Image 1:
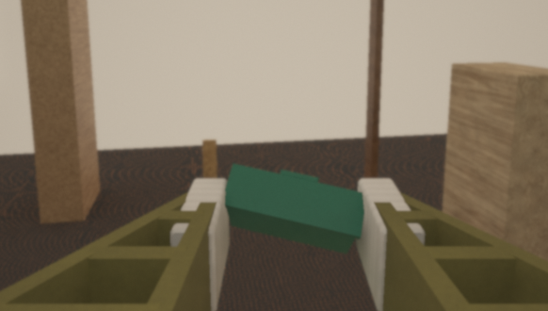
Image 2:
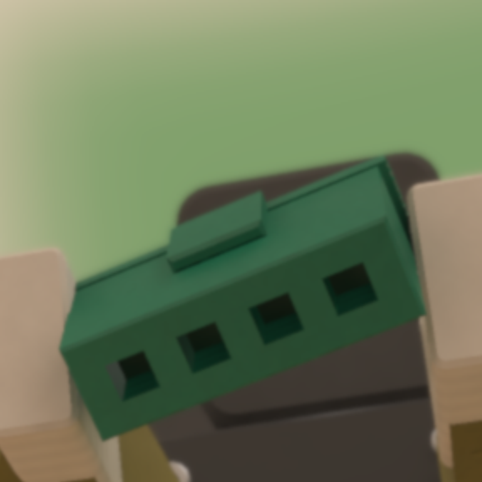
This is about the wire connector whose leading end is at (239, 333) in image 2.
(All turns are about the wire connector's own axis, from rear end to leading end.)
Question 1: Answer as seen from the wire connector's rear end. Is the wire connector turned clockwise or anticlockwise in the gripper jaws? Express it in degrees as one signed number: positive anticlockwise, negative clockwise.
-13
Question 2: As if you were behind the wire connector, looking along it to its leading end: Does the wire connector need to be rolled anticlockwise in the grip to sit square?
yes
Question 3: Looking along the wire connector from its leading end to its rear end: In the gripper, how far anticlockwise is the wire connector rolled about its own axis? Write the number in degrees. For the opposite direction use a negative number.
13
